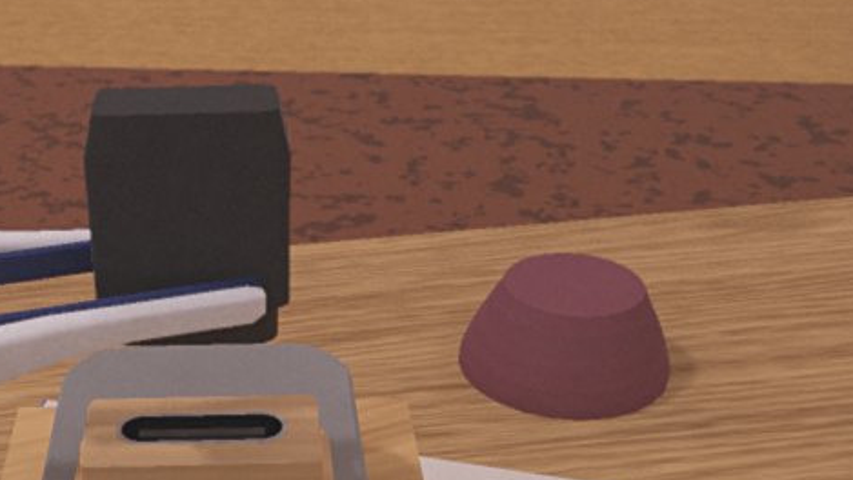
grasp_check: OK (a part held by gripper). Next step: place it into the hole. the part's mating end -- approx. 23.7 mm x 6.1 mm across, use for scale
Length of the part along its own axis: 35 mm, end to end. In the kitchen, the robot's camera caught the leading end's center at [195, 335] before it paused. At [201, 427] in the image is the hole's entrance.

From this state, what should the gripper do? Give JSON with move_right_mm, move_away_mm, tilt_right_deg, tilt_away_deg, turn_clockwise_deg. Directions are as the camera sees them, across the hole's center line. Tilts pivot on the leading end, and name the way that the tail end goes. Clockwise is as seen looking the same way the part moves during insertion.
{"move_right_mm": 0.3, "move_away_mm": 0.1, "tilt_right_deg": 0, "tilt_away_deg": 0, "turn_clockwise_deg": 0}

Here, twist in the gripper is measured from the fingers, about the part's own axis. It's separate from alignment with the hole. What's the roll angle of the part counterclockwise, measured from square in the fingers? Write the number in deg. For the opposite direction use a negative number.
-15

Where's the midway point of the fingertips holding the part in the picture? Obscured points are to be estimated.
[239, 264]

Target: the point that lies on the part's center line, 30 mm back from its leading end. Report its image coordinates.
[186, 134]

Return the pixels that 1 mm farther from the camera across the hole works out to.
3.7

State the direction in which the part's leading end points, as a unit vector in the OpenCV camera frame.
[0.04, 0.82, 0.56]

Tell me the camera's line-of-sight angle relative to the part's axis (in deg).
60°

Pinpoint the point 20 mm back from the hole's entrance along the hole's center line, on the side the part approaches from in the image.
[196, 311]

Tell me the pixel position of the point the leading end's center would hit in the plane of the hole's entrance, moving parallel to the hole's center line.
[199, 428]

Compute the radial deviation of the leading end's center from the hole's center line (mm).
0.3 mm
